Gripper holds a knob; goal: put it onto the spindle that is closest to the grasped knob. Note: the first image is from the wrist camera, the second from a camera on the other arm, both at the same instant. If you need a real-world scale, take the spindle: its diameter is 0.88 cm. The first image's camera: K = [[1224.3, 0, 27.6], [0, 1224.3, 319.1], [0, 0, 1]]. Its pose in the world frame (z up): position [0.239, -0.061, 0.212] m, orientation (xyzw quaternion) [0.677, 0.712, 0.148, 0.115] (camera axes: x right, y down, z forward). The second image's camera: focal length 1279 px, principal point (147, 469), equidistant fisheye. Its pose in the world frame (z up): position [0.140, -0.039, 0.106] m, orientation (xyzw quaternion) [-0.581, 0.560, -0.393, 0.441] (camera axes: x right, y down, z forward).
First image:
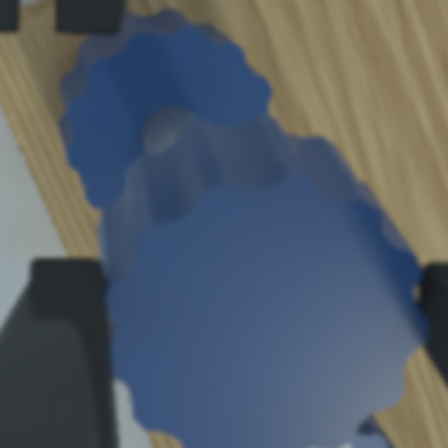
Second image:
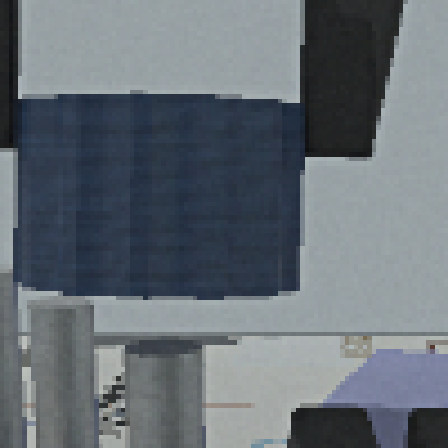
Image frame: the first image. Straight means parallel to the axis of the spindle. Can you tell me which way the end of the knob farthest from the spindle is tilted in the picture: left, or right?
Left
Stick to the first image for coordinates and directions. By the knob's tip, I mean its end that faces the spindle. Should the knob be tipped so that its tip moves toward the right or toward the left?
Its tip should move toward the left.
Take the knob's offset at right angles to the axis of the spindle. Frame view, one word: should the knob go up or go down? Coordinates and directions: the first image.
up
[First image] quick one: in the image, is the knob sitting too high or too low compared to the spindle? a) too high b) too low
b
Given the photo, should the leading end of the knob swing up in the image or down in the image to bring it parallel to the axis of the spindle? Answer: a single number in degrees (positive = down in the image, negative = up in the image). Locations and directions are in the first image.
4
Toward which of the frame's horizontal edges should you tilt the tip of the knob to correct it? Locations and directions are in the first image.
Toward the bottom edge
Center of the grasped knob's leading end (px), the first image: (236, 251)
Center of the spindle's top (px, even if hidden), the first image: (222, 213)
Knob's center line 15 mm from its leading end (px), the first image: (255, 308)
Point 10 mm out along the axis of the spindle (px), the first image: (239, 239)
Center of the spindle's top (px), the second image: (163, 347)
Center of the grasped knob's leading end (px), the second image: (157, 284)
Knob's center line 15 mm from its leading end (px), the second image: (159, 149)
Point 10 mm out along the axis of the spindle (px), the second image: (160, 257)
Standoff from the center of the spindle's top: 6.6 mm
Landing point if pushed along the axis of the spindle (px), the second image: (159, 342)
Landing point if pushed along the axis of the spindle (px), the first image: (225, 233)
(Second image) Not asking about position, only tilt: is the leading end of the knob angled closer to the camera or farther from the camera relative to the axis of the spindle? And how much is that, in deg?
4° closer
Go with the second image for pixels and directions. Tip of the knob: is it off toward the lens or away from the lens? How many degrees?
Toward the lens, 4°
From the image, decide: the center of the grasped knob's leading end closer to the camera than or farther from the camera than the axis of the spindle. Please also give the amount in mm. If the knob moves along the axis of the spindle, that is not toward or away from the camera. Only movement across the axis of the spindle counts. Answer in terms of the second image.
2.5 mm farther
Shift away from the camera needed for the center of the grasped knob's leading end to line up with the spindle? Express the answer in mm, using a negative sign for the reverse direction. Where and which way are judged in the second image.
-2.5
